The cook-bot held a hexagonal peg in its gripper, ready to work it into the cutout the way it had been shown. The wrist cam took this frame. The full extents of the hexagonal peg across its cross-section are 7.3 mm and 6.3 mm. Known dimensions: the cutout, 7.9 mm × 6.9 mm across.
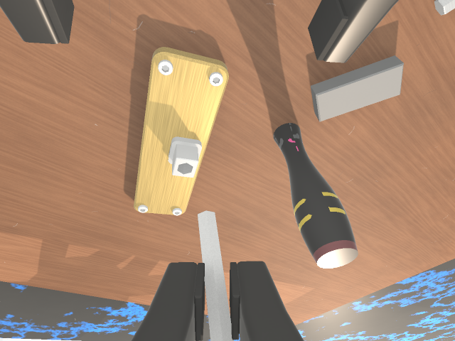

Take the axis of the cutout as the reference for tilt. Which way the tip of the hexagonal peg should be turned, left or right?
It should be turned to the right.
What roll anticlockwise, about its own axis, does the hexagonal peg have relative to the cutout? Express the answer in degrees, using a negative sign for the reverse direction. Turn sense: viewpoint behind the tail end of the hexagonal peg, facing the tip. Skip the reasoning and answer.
15
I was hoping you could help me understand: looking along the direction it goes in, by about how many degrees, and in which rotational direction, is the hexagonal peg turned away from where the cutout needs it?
15° counterclockwise
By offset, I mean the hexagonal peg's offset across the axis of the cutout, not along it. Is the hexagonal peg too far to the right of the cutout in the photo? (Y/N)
Y
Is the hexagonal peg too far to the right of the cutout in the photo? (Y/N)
Y
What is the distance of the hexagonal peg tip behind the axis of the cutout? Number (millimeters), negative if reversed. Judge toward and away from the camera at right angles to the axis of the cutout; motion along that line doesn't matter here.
-10.0
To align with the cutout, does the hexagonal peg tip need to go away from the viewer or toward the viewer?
away
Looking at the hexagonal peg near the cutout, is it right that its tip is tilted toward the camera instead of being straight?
Yes
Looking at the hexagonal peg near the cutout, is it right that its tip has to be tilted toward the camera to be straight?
No
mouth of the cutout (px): [185, 168]
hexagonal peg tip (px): [206, 215]
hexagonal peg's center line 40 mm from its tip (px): [221, 334]
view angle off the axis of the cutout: 45 deg
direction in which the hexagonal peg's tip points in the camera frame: [-0.16, -0.76, 0.62]
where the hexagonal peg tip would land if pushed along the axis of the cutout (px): [201, 152]
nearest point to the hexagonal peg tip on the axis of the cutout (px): [186, 231]
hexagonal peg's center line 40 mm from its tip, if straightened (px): [215, 332]
